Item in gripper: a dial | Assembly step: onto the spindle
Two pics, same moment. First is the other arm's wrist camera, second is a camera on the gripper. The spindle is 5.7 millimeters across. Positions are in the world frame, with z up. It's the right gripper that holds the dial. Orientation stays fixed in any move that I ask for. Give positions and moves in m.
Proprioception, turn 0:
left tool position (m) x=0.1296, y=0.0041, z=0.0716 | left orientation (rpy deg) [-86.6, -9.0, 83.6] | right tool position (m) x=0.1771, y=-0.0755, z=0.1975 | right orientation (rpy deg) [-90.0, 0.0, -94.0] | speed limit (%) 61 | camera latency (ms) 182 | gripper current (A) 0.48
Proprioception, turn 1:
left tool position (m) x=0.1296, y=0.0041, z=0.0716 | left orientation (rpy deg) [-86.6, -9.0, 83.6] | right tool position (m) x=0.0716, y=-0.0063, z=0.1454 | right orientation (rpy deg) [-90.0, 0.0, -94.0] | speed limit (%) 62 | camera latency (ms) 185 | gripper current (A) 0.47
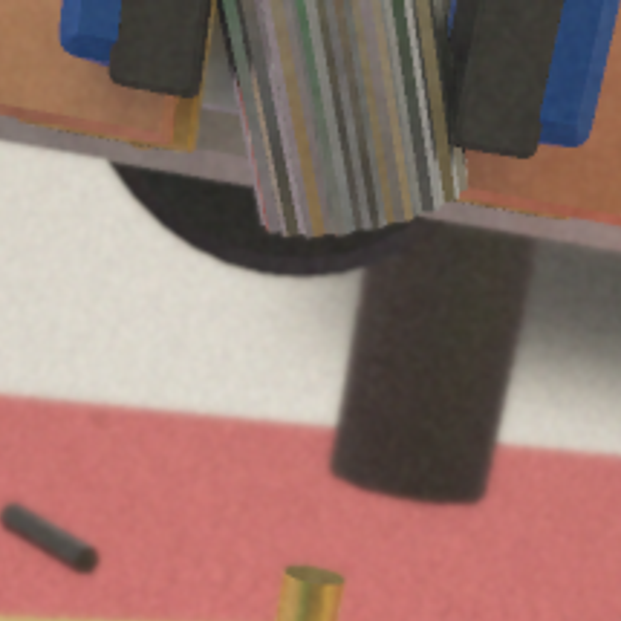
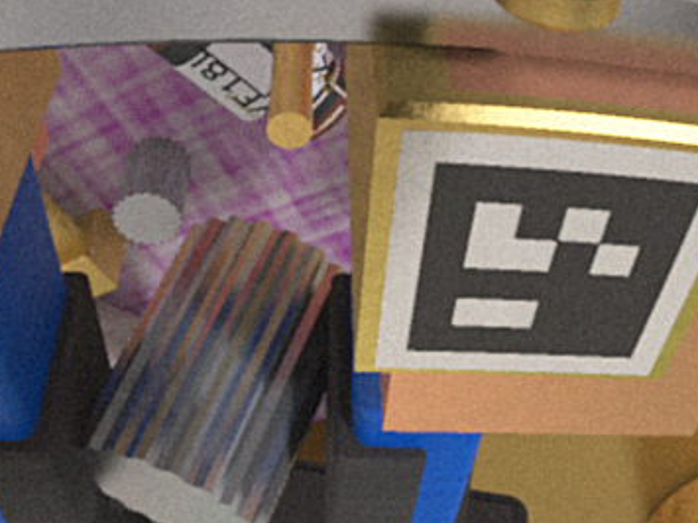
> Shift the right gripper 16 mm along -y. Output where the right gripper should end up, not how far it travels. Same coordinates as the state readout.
x=0.0716, y=-0.0223, z=0.1454
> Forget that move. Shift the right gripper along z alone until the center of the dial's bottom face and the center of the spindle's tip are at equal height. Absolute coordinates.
x=0.0716, y=-0.0063, z=0.1139
